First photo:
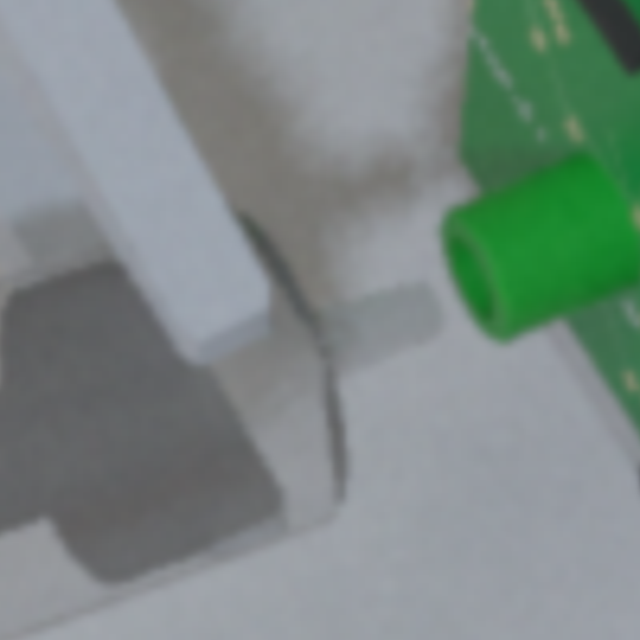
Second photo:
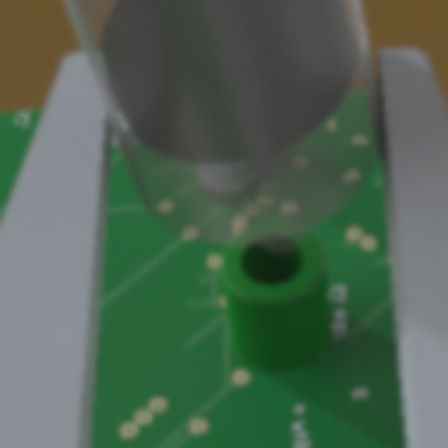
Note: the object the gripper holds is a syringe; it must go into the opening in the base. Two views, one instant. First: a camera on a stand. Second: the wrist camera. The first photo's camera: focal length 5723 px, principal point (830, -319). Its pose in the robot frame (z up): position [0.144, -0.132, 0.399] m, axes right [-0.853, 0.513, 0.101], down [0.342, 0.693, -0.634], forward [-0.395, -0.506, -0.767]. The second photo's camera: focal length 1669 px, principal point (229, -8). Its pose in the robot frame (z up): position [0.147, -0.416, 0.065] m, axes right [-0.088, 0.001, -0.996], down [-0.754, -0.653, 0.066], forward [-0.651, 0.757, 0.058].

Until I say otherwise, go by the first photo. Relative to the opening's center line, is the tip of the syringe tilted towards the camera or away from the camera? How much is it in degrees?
away, 6°
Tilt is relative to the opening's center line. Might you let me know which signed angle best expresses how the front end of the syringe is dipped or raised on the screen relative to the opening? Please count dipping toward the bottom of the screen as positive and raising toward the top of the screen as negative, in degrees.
+4°
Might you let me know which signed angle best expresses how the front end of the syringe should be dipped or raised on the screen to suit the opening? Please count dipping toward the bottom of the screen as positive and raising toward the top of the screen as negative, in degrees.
-4°
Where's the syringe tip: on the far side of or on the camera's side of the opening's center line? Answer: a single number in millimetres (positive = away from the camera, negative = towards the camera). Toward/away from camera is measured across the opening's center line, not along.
1.0
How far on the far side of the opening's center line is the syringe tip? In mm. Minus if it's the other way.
1.0
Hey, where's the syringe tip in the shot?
(430, 308)
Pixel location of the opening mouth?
(472, 278)
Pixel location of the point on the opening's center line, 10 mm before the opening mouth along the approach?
(341, 335)
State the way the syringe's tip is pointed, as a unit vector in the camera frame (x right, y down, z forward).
[0.84, -0.26, 0.48]
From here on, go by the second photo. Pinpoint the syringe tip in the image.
(282, 235)
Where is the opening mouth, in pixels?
(272, 260)
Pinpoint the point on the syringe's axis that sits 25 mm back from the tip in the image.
(226, 42)
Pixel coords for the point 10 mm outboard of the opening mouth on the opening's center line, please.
(264, 187)
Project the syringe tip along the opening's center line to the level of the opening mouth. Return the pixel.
(285, 258)
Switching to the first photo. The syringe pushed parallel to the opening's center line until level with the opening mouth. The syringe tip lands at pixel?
(472, 289)
